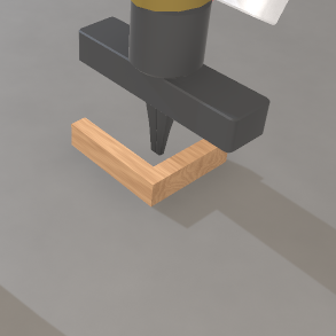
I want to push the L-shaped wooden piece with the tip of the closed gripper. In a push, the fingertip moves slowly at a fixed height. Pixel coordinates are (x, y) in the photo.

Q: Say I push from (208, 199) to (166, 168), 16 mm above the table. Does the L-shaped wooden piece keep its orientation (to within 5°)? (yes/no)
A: yes
